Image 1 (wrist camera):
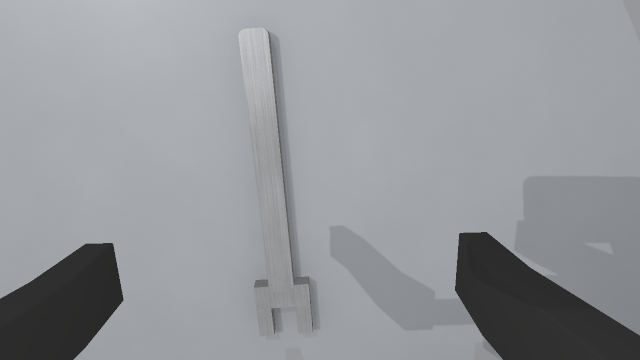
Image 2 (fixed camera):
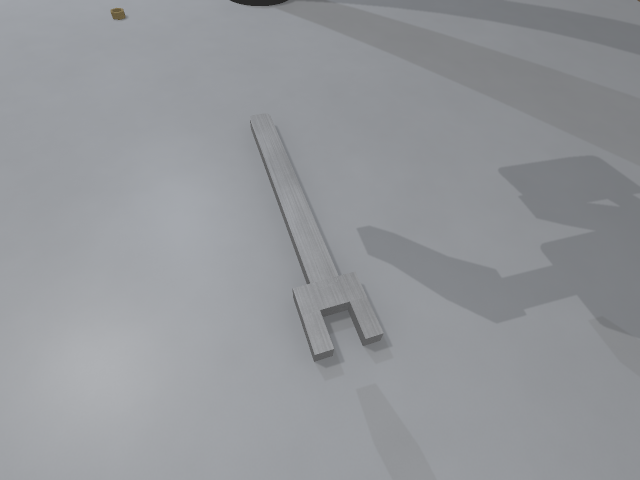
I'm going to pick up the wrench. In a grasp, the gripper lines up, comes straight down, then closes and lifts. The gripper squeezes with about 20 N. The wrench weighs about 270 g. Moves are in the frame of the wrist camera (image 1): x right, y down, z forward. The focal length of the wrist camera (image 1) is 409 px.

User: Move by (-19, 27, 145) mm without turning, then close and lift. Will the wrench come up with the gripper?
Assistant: Yes
